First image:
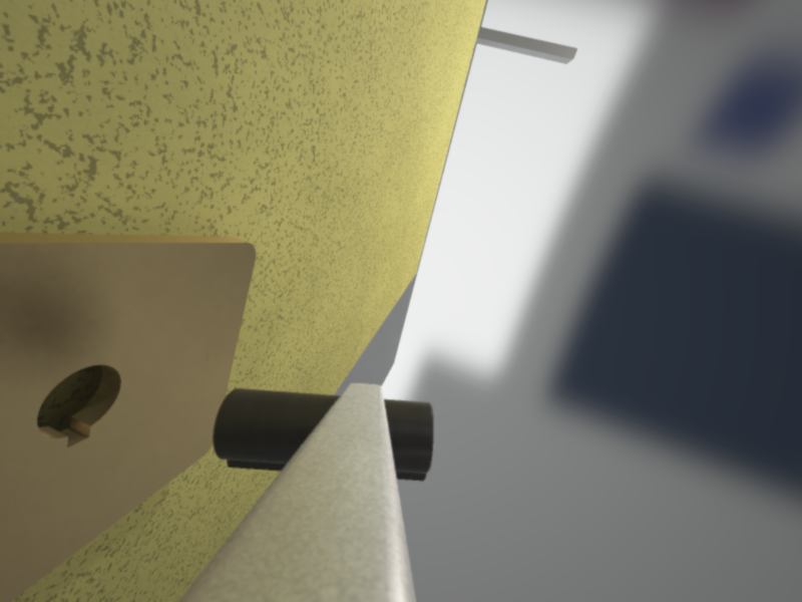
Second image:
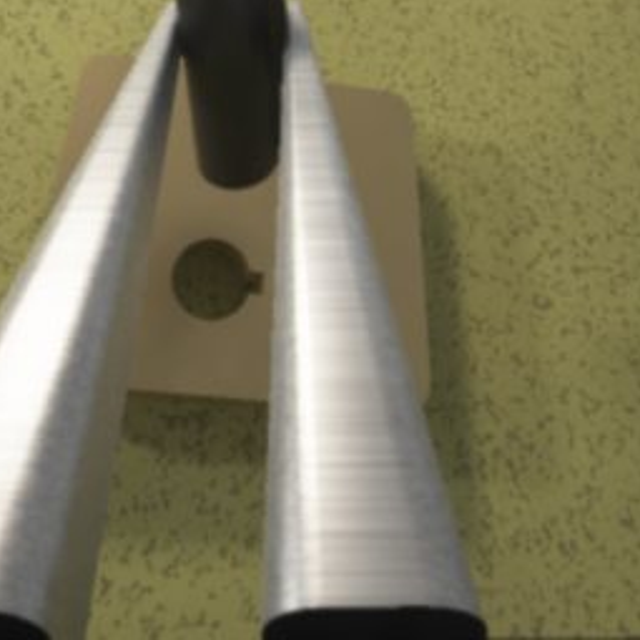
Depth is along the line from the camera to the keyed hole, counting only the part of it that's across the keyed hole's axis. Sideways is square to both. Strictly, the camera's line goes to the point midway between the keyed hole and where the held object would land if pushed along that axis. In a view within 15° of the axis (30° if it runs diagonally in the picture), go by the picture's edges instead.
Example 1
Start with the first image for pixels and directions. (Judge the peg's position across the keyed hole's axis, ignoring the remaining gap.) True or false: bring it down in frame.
True
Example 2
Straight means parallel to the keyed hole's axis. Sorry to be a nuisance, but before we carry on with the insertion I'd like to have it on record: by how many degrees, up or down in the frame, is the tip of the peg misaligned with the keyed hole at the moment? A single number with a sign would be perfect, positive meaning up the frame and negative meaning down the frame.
-19°
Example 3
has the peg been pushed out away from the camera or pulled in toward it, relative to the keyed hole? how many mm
pushed out away from the camera, 10.6 mm
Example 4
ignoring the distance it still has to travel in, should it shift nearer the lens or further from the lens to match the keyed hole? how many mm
nearer the lens, 10.6 mm
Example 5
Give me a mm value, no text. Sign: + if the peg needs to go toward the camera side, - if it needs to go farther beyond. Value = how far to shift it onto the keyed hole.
10.6
